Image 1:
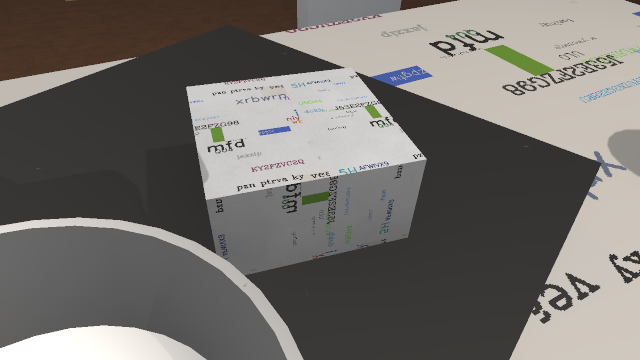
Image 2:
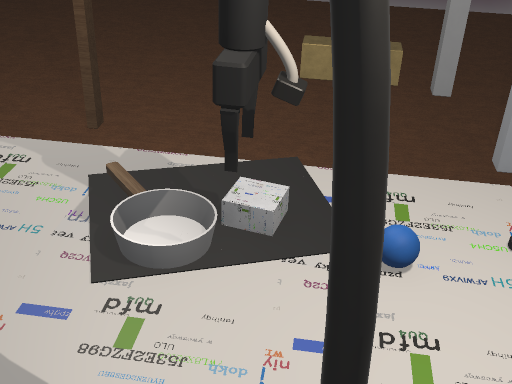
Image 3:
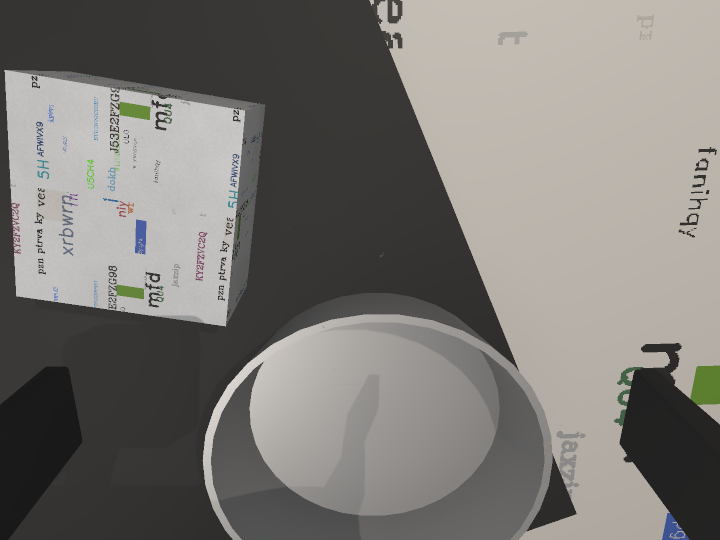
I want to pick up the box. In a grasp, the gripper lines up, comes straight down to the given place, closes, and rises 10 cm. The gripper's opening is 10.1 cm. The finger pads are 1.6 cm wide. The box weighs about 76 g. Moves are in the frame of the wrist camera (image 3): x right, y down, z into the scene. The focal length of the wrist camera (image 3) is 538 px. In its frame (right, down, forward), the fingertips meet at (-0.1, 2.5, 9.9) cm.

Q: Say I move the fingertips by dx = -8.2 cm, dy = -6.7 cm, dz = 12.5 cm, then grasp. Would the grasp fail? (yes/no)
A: no
